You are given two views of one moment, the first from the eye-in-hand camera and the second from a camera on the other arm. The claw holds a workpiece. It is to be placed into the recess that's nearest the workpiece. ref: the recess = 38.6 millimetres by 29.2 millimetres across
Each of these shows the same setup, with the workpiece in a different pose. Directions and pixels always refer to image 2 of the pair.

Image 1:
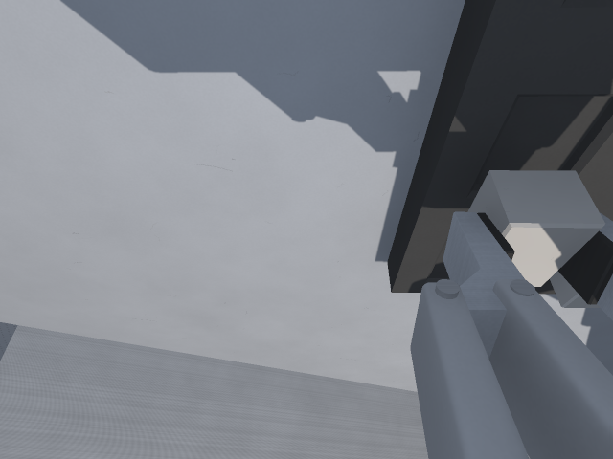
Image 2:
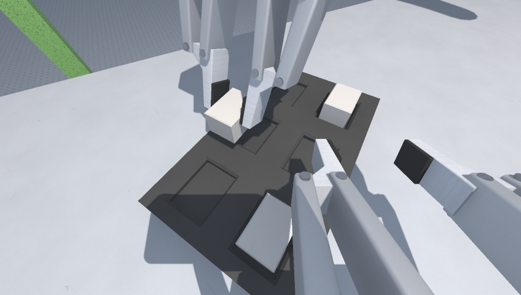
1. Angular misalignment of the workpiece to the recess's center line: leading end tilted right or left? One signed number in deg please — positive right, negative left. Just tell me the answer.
0.3
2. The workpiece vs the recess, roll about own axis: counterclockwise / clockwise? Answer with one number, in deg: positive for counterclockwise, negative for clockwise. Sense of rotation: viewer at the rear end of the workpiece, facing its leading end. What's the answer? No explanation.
0.0
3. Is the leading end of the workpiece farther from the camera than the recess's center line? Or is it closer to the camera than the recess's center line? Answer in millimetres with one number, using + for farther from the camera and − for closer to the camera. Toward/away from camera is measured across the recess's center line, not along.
-2.5
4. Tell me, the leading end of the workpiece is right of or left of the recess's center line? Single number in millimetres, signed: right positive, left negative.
-14.6

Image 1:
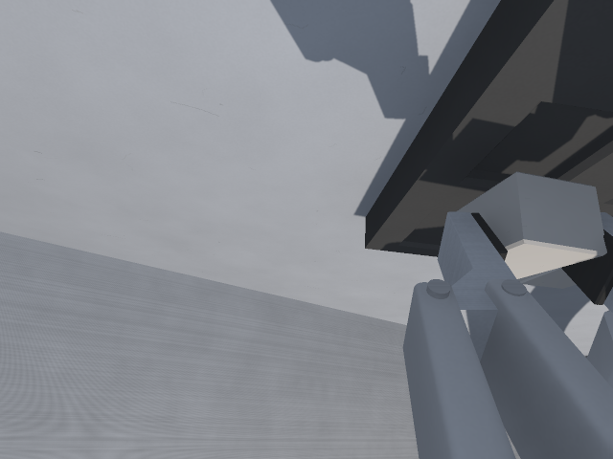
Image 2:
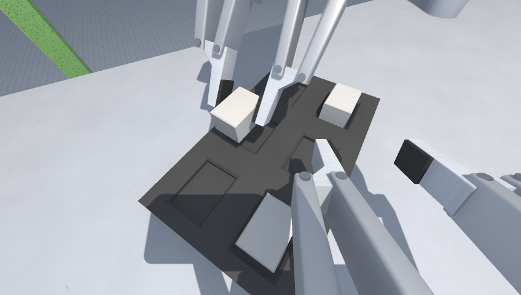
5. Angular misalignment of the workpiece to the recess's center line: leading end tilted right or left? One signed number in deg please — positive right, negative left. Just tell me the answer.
2.2
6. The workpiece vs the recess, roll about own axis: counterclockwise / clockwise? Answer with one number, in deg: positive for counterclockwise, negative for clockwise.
-4.1
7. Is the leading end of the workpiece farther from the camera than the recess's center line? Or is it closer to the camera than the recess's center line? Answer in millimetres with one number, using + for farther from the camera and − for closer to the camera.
-2.3
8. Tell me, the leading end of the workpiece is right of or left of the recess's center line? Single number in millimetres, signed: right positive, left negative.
-9.9

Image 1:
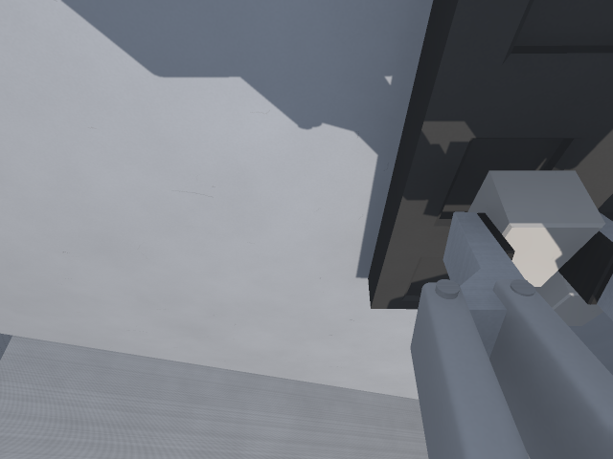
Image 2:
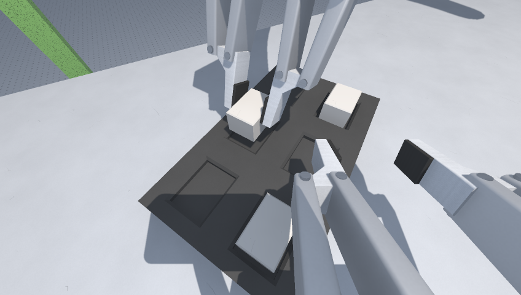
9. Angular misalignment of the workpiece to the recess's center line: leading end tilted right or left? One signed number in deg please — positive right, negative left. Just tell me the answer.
0.0
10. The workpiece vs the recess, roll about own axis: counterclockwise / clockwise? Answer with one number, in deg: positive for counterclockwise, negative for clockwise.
0.0
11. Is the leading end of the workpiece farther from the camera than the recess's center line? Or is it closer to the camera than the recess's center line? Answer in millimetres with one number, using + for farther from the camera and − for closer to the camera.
0.0
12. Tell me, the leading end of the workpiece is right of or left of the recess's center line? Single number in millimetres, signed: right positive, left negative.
0.0
